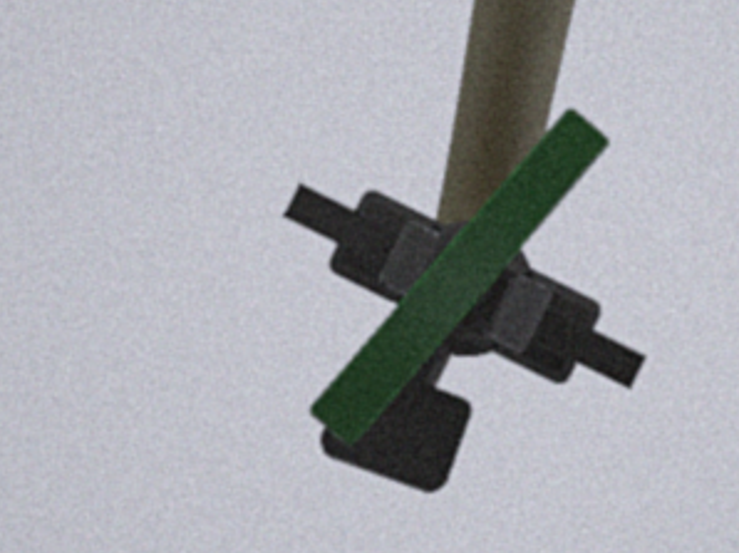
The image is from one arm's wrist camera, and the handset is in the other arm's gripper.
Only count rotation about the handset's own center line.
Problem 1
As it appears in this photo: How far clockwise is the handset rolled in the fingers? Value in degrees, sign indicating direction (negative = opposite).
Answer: +14

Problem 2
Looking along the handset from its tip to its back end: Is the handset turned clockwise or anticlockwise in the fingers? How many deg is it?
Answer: Clockwise, 14°
